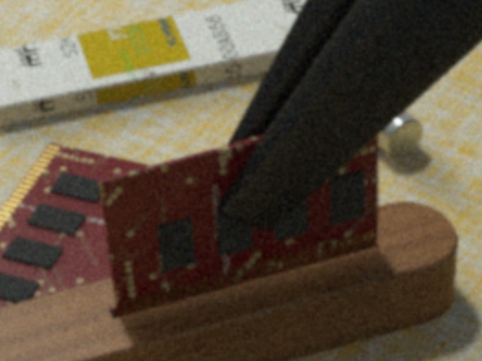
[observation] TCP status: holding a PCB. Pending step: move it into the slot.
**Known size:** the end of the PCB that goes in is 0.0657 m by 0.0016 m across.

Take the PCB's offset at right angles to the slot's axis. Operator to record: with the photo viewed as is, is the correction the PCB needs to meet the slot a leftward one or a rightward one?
Leftward
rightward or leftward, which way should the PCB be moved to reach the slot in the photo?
leftward
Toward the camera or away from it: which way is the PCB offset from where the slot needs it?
Toward
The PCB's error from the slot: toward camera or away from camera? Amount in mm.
Toward camera, 1 mm.
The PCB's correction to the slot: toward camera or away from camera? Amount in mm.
Away from camera, 1 mm.
